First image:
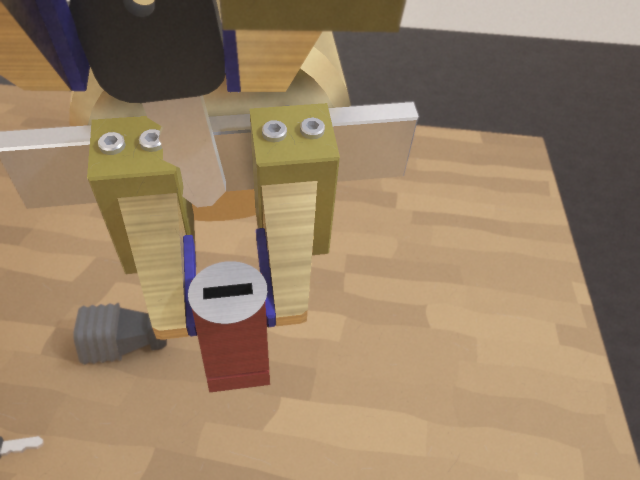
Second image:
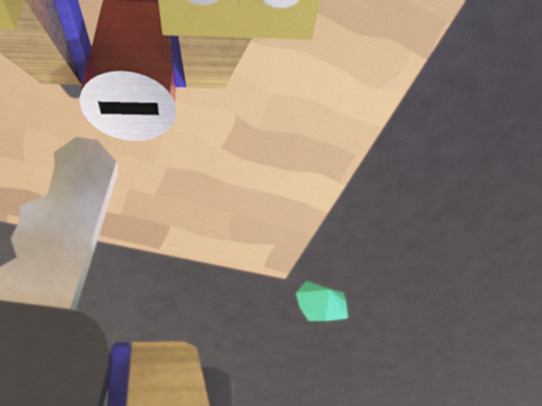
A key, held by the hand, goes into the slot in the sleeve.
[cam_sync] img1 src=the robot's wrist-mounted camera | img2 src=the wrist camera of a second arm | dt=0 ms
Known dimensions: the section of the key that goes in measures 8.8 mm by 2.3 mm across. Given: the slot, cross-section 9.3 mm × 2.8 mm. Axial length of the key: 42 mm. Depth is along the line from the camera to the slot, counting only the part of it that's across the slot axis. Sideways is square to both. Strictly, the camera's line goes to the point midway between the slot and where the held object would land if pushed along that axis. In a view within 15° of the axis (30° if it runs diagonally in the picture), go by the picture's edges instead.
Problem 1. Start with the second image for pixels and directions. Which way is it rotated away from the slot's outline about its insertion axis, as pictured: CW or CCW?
CW
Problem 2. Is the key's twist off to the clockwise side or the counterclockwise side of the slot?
clockwise
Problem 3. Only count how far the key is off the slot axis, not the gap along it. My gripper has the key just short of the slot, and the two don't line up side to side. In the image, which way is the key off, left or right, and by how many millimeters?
Left, 4.6 mm
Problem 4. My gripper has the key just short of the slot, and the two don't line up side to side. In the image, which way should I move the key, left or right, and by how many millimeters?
Right, 4.6 mm
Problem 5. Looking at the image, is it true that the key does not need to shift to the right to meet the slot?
No
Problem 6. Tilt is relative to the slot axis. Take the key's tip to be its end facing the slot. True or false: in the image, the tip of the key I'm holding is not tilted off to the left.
True
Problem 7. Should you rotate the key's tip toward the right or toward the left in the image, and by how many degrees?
Toward the left, 6.3°
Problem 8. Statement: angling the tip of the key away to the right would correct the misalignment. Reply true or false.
false
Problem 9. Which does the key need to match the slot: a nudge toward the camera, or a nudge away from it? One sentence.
It needs a nudge away from the camera.
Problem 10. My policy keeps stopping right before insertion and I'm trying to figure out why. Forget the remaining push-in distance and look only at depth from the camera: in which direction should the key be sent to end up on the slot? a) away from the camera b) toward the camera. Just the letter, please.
a
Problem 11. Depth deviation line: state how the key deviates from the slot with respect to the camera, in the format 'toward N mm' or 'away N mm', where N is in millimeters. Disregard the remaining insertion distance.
toward 7.4 mm
